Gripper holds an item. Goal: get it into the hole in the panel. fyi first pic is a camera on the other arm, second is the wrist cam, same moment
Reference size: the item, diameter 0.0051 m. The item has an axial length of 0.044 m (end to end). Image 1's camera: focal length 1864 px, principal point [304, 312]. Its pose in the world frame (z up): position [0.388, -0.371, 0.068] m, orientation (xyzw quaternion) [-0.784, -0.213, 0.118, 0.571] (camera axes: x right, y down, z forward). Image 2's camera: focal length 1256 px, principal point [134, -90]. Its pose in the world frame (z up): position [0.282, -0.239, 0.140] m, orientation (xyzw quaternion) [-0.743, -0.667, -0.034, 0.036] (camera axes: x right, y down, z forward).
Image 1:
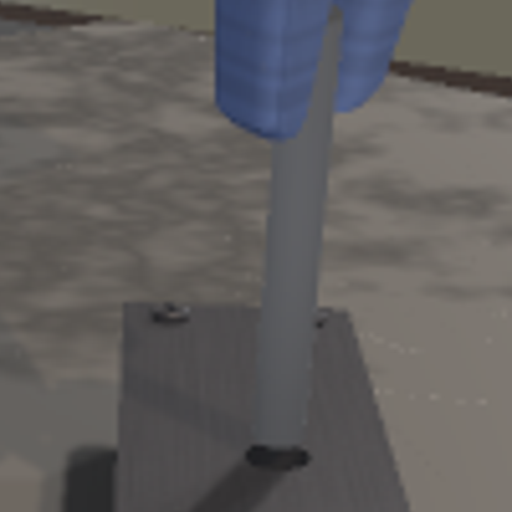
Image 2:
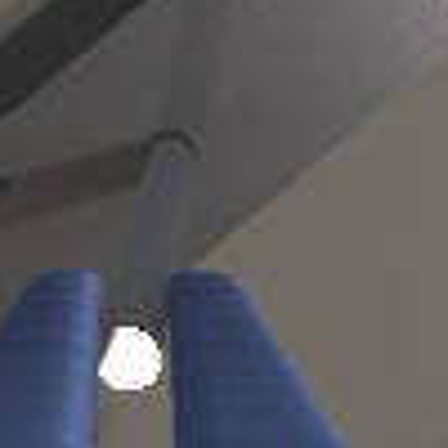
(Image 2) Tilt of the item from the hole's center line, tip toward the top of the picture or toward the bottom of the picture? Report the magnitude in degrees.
up, 9.2°
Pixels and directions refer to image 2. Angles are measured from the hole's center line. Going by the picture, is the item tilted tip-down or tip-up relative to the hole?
tip-up
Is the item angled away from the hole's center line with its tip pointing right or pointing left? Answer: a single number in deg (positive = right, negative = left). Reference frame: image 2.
11.7
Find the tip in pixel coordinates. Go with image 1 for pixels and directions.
[278, 432]
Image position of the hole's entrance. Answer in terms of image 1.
[277, 456]
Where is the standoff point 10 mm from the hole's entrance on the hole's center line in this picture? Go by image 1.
[282, 359]
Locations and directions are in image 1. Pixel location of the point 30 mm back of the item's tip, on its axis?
[300, 160]
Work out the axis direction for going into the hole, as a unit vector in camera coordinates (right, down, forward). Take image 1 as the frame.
[-0.06, 0.95, 0.32]
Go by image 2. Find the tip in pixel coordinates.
[171, 161]
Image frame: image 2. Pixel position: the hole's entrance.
[168, 158]
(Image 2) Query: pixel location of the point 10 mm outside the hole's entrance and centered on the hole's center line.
[179, 175]
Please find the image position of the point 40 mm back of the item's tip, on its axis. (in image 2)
[133, 332]
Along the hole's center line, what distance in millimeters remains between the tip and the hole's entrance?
2.5 mm
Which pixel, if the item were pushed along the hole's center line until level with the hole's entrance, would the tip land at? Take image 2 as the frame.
[169, 157]
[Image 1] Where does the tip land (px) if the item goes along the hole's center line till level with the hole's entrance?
[277, 456]
